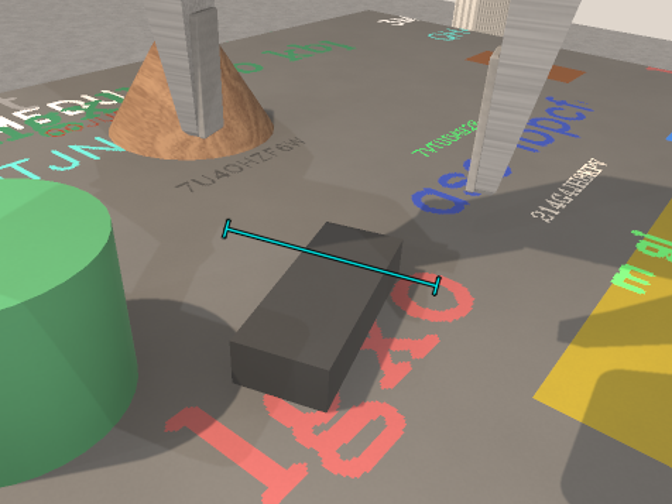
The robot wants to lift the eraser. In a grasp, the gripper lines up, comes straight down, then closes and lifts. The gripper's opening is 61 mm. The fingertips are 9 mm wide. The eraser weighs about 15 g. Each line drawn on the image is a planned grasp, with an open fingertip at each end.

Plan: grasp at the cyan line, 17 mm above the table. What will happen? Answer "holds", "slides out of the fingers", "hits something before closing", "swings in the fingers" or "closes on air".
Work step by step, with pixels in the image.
Open fingertips: (226, 228) and (436, 285)
Way in: clear.
Between the pads: nothing. They close 3 mm short of it.
Answer: closes on air
